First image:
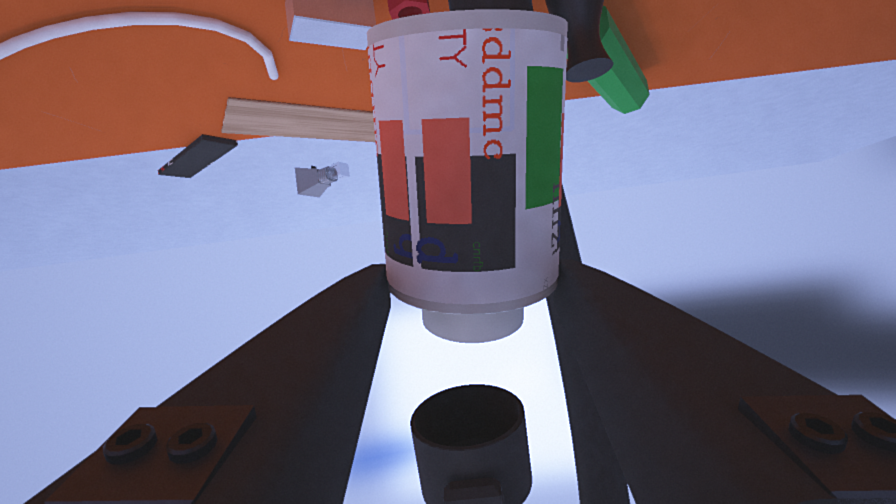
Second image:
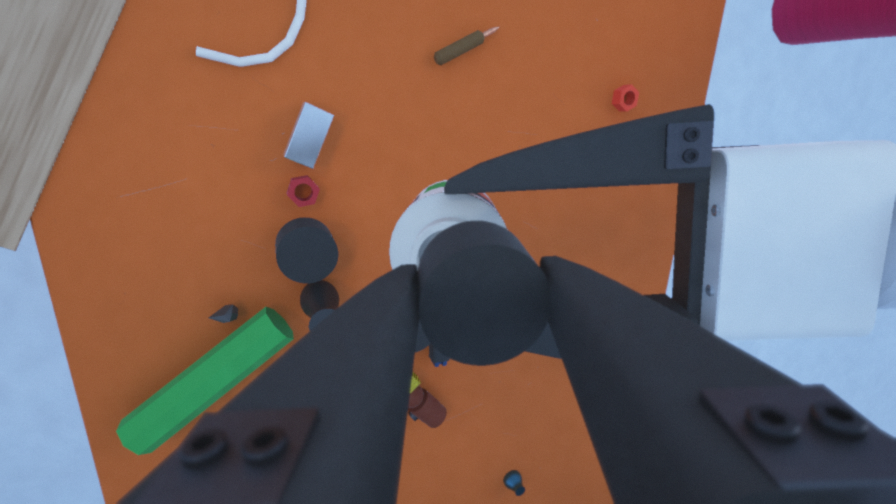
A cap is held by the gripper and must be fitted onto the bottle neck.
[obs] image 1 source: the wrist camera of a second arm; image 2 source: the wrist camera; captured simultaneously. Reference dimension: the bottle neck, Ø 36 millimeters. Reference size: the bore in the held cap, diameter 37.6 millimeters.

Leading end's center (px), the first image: [466, 412]
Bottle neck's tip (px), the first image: [472, 319]
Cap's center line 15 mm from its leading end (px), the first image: [472, 449]
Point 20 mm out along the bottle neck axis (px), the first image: [473, 368]
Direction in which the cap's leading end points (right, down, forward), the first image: [-0.14, -0.97, -0.20]
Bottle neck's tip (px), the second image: [449, 262]
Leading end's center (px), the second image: [473, 274]
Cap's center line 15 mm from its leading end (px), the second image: [479, 291]
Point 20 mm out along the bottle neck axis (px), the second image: [449, 275]
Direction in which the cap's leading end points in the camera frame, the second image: [-0.08, -0.33, 0.94]
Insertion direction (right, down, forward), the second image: [0.02, -0.23, 0.97]
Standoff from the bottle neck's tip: 31.9 mm
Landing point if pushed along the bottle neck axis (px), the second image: [471, 253]
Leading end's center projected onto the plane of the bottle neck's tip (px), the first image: [464, 332]

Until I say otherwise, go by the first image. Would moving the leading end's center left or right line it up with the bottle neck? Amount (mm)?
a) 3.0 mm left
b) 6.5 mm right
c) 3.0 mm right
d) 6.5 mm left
c

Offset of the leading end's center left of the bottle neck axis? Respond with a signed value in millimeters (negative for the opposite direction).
3.0

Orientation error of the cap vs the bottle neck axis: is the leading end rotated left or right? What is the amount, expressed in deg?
Left, 6 deg

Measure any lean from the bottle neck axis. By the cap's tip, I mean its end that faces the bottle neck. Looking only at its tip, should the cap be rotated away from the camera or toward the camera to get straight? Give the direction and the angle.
Toward the camera, 5°

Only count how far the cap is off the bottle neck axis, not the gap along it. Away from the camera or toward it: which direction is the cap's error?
Toward the camera.

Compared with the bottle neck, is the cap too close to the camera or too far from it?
Too close
